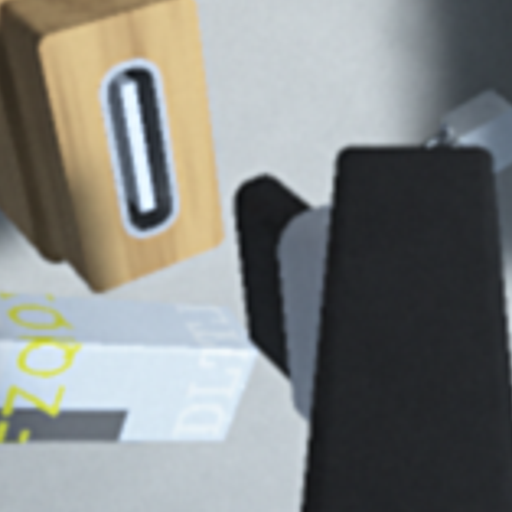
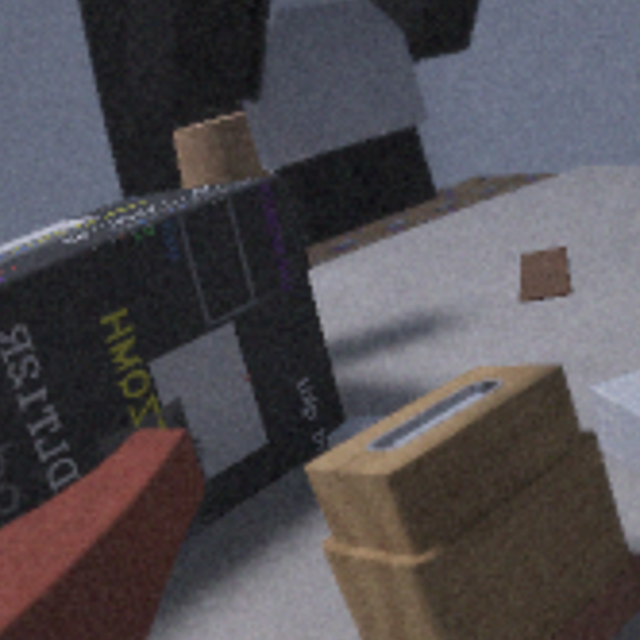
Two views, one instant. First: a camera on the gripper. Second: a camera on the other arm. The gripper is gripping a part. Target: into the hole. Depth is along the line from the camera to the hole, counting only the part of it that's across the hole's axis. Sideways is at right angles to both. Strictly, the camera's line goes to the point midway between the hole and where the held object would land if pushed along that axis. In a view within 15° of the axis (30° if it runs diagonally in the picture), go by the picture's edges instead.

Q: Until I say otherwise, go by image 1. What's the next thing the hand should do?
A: It's lined up and straight, so push it straight in.
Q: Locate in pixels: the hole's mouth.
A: (141, 152)
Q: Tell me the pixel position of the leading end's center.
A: (262, 262)
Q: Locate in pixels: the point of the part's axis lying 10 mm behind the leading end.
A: (312, 308)
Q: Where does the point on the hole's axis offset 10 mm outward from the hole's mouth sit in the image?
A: (180, 187)
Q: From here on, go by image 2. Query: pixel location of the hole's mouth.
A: (436, 413)
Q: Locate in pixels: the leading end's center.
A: (374, 220)
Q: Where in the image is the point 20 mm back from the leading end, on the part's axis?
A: (330, 81)
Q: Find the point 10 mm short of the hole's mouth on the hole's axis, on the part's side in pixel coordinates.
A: (415, 348)
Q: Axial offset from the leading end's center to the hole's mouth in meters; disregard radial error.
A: 0.0286 m
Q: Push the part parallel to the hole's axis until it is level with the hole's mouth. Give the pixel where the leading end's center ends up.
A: (437, 413)
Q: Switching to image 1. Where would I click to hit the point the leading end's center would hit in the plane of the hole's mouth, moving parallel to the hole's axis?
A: (140, 152)
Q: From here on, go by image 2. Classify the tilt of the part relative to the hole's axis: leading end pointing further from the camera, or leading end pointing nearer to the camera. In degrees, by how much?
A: 0°
